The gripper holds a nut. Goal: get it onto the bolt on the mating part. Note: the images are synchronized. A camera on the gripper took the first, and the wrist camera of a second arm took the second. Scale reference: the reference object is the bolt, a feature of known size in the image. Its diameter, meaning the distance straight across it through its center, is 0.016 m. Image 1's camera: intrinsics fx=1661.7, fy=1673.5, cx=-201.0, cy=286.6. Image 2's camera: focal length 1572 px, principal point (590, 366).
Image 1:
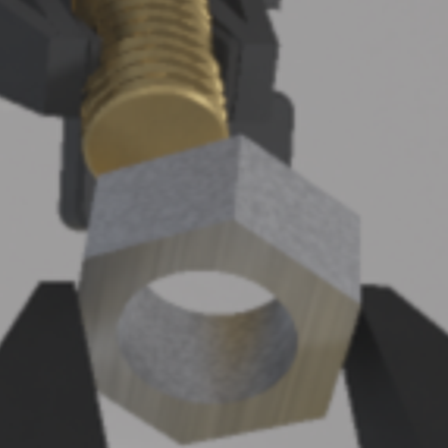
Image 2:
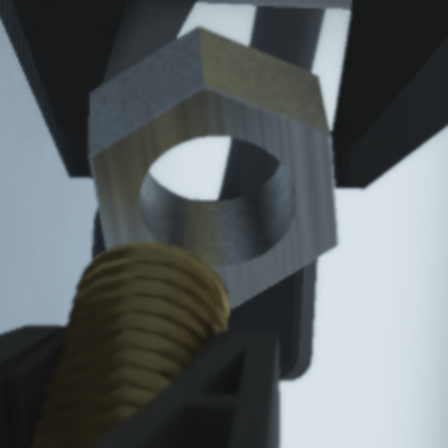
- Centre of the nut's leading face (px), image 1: (214, 251)
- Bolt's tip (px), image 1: (155, 146)
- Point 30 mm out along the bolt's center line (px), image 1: (178, 348)
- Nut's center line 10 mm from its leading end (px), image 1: (208, 315)
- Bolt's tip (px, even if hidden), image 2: (154, 297)
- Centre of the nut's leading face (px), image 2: (219, 203)
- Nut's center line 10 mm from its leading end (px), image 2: (214, 156)
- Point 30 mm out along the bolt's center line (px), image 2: (190, 136)
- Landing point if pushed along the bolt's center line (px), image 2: (203, 284)
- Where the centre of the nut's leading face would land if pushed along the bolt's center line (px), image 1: (202, 161)
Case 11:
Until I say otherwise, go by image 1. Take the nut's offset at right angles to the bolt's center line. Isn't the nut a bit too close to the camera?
No
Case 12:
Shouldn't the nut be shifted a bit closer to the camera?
Yes
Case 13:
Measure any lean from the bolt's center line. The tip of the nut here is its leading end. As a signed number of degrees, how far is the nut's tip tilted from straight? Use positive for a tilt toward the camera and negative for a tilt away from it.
-5°
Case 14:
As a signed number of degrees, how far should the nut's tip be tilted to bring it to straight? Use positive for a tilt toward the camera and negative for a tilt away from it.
+5°
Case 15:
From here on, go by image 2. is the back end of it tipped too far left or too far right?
left
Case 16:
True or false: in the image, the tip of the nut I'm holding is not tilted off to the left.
True
